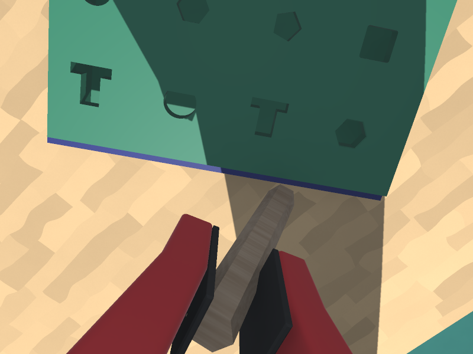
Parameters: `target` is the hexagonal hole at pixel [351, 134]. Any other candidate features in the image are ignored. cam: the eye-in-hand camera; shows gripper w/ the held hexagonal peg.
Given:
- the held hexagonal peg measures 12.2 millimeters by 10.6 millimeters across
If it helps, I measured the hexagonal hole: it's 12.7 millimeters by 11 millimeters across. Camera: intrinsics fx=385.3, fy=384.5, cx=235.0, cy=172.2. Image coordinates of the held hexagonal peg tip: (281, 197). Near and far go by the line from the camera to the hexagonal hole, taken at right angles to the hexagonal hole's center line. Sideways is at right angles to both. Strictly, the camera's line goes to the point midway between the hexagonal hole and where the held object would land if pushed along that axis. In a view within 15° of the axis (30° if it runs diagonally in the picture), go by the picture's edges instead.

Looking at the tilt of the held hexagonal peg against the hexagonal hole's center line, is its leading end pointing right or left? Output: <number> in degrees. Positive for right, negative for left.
13

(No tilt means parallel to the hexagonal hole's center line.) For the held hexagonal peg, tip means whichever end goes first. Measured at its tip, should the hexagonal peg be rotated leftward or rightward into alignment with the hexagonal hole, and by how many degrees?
Leftward, 13°

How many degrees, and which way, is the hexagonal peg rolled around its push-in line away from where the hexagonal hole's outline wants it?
13° clockwise.

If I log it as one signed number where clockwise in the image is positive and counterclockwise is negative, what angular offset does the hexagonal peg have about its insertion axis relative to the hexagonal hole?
13°

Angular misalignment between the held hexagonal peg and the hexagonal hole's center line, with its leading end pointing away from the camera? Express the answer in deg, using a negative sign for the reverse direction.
12

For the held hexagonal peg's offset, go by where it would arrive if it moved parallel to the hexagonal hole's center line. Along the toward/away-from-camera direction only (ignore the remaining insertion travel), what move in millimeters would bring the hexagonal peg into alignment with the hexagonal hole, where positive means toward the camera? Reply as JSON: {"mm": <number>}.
{"mm": 8}

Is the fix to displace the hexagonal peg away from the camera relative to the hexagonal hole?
No

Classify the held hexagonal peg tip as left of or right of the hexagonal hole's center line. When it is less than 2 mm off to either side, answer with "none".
Left

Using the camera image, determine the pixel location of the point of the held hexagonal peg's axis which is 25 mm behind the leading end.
(268, 221)

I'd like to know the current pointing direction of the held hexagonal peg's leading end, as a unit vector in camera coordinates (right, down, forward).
[0.30, -0.29, 0.91]

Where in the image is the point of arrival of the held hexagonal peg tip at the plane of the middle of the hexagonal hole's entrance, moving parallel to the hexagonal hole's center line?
(280, 193)
